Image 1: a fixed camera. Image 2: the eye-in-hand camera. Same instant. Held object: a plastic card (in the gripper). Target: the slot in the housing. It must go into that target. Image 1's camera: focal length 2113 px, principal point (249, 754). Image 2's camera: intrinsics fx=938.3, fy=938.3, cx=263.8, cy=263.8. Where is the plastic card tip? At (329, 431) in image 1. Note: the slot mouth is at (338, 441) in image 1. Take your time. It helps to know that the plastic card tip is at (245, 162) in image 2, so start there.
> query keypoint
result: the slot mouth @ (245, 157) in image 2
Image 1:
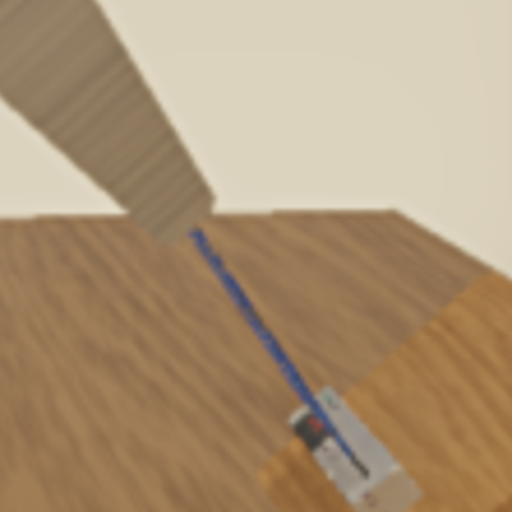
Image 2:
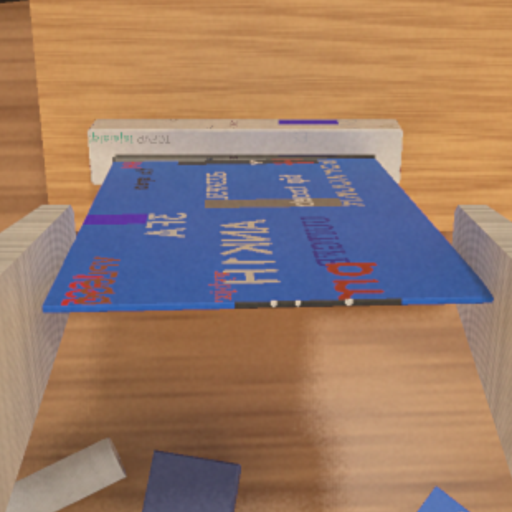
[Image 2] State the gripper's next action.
Swing the plastic card's back end 3 degrees left and 5 degrees away from the camera, pivoting on its tip. Then slide it straight in.
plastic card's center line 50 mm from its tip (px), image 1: (195, 234)
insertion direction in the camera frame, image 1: [0.63, 0.66, 0.41]
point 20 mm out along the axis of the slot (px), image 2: (243, 187)
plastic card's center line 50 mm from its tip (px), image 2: (257, 225)
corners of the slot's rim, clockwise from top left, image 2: (119, 154), (371, 154), (370, 160), (120, 160)
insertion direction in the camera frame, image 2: [0.00, -0.39, 0.92]
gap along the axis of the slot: 2.9 mm
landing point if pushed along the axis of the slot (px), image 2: (245, 158)
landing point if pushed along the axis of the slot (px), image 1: (338, 441)
